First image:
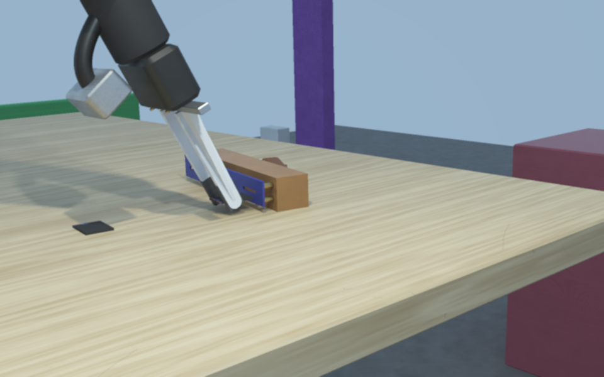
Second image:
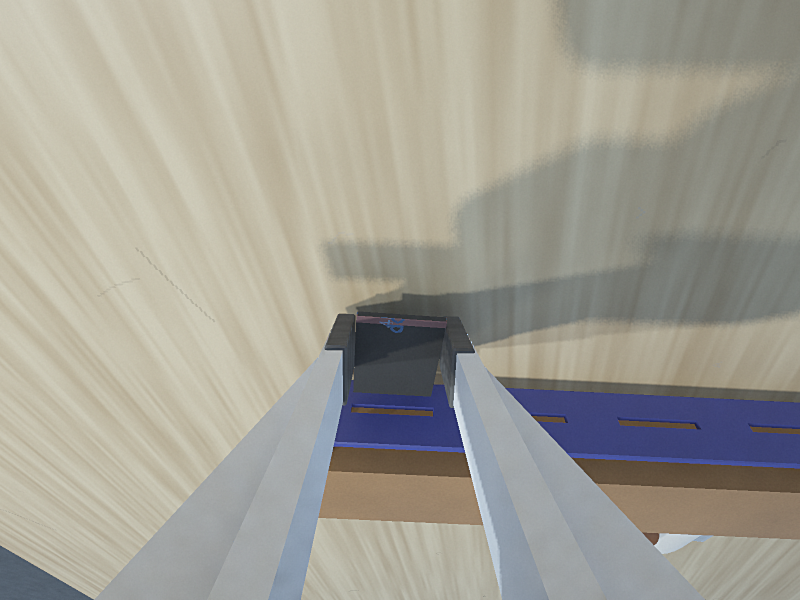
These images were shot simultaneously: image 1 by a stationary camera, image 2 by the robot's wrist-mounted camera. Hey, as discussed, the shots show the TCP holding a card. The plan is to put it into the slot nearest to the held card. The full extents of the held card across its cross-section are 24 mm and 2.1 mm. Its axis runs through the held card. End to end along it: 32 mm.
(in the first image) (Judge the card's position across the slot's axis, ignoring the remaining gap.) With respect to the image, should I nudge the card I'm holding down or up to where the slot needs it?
up
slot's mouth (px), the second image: [392, 409]
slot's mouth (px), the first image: [249, 190]
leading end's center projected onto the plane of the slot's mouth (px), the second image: [392, 396]
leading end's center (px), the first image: [247, 195]
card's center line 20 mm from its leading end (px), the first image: [226, 199]
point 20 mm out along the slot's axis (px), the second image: [395, 367]
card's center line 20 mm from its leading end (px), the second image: [398, 347]
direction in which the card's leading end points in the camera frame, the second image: [-0.09, 0.75, 0.65]
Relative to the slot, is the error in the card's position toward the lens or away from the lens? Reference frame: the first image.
Away from the lens
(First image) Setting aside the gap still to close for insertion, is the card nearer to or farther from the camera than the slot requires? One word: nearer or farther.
farther
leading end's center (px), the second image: [392, 392]
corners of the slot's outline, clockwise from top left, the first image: [242, 185], [255, 190], [255, 194], [243, 189]
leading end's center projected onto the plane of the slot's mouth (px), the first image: [249, 195]
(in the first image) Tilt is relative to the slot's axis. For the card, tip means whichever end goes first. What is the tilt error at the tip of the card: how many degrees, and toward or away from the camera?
2° toward the camera
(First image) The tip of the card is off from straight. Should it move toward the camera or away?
away
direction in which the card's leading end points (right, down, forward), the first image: [0.88, -0.14, 0.46]
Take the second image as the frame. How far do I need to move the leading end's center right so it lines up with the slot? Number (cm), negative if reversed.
+0.04
